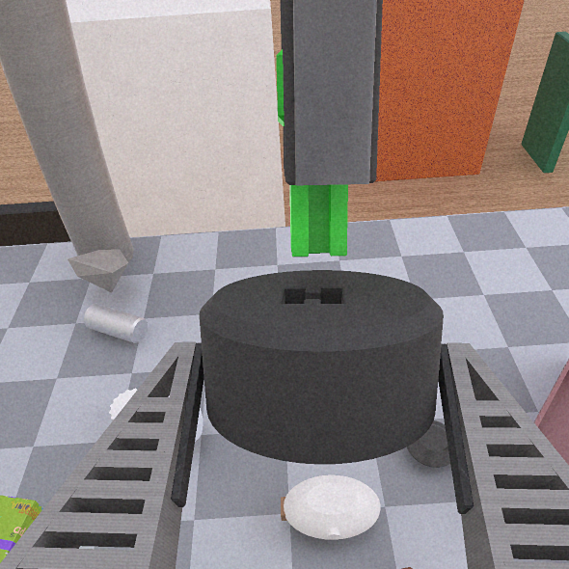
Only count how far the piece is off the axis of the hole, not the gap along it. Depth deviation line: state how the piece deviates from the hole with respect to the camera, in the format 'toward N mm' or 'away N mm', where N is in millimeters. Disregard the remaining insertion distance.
away 6.7 mm

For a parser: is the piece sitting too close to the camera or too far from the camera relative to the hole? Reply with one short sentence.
It is too far from the camera.

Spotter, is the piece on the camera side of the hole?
No

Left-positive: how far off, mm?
-0.9 mm
